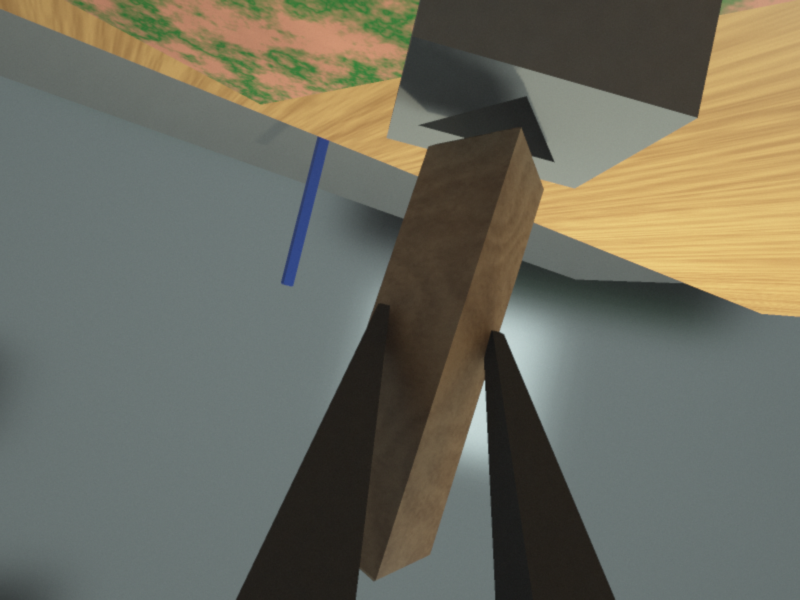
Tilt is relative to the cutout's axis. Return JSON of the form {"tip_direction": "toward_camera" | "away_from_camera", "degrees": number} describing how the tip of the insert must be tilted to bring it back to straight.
{"tip_direction": "toward_camera", "degrees": 4}
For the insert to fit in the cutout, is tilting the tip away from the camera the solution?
No
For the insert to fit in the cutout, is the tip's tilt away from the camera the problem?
Yes
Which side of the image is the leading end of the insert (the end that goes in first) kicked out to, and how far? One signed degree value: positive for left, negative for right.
-5°
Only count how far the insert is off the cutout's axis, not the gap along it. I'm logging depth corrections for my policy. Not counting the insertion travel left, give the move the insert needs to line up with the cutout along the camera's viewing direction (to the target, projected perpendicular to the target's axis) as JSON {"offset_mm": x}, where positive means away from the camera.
{"offset_mm": 6.7}
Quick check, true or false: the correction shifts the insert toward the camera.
False
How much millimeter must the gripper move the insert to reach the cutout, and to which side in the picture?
1.5 mm to the left
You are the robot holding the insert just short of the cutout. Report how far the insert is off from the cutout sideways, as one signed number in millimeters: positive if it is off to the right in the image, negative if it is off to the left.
+1.5 mm
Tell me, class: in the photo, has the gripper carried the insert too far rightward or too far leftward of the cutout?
It has carried it too far rightward.
